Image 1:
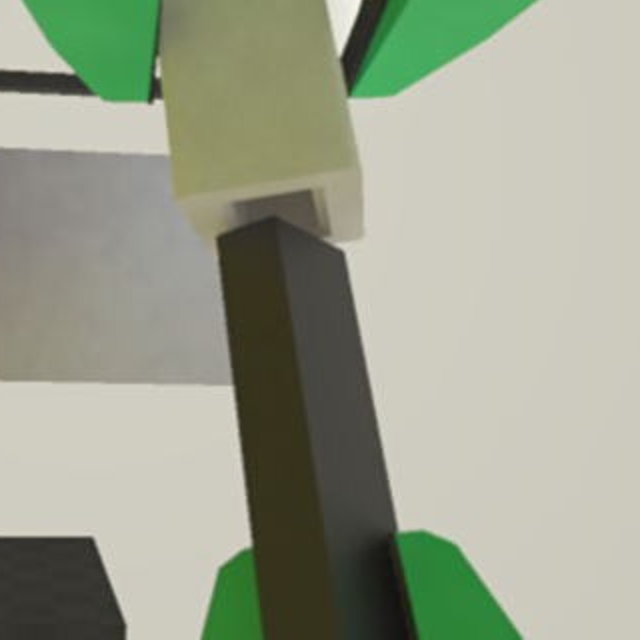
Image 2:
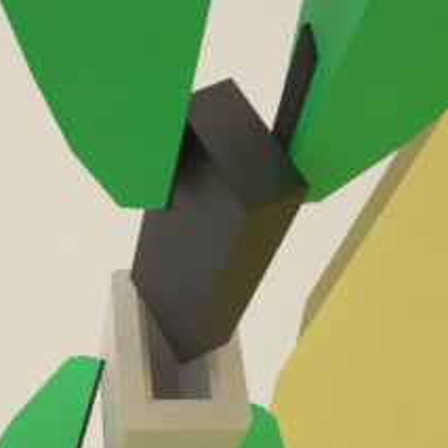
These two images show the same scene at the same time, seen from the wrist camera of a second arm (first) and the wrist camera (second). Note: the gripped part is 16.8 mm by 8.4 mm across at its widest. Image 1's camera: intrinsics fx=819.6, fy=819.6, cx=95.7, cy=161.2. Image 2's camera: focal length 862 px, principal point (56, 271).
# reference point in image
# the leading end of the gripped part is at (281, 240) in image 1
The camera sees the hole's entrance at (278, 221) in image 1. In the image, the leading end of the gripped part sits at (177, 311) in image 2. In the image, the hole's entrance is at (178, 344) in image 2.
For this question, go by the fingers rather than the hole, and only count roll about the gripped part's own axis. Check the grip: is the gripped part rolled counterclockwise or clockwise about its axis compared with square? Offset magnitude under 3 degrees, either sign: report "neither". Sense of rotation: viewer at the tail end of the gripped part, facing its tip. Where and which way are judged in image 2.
counterclockwise
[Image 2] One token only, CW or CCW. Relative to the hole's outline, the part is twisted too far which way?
CCW
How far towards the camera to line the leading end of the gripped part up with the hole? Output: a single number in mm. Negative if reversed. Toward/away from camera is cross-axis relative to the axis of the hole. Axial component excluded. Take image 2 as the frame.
5.3
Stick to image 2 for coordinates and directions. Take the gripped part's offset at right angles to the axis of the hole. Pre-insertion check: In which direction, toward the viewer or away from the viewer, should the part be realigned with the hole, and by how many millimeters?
Toward the viewer, 5.3 mm
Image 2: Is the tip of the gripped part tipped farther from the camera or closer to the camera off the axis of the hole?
farther
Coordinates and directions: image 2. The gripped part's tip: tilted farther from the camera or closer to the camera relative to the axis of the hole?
farther
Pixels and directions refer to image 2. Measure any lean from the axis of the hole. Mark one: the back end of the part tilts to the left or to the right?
right
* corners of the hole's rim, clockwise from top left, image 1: (229, 205), (312, 191), (321, 235), (249, 245)
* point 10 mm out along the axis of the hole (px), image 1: (291, 304)
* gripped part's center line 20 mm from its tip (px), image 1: (307, 405)
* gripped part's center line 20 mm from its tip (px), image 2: (199, 251)
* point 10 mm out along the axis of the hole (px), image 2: (187, 313)
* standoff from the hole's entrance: 0.9 mm
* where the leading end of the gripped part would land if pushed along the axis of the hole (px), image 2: (176, 313)
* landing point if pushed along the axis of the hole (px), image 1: (280, 234)
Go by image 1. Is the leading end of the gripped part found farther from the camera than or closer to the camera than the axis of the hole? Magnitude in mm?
5.5 mm farther
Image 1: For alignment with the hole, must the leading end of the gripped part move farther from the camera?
no
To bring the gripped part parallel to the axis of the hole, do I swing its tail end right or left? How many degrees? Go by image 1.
0 degrees
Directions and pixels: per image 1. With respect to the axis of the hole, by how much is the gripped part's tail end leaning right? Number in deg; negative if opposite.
0
